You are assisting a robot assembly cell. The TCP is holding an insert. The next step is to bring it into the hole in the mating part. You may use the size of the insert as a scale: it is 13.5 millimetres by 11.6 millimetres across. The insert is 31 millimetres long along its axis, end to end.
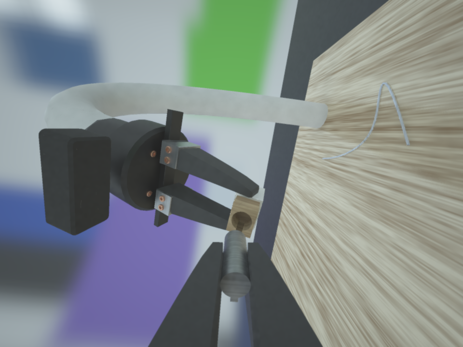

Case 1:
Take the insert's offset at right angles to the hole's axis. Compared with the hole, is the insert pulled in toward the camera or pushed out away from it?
Pushed out
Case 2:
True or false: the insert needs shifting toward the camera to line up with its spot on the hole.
True
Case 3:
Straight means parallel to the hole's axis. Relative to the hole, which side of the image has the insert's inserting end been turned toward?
Left
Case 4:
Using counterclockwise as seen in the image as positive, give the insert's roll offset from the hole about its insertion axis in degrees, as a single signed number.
10
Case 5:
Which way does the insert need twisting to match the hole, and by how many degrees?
Clockwise, 10°
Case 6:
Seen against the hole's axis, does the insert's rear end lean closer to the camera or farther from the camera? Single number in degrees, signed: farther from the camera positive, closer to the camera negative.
-5
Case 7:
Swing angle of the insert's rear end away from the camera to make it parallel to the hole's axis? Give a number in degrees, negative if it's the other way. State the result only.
5
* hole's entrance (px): (241, 221)
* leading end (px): (235, 239)
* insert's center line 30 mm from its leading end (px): (235, 283)
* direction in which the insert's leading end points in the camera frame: [0.04, -0.22, 0.98]
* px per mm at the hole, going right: 1.7
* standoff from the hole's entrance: 12.3 mm
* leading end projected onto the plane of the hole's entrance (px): (239, 228)
